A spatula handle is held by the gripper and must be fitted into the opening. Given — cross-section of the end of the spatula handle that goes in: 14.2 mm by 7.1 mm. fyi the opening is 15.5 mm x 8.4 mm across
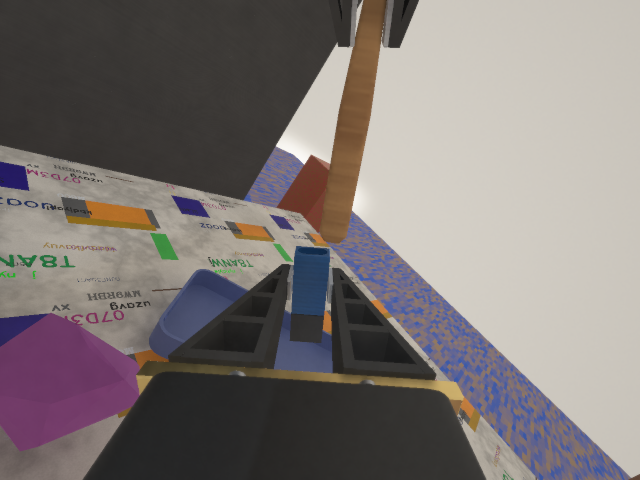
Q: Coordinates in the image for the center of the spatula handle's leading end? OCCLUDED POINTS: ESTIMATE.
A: (331,241)
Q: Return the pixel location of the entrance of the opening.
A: (312,251)
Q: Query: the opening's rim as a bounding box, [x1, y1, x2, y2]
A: [298, 247, 327, 254]
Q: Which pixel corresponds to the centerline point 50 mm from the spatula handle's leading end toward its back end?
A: (349,140)
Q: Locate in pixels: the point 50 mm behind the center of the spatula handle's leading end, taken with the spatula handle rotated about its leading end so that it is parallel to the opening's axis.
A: (342,139)
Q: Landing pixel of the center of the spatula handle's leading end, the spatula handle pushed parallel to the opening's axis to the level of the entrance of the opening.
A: (330,252)
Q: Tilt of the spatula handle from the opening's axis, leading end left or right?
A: left
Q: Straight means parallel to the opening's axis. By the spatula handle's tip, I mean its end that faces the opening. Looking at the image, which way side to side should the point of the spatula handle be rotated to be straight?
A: Right
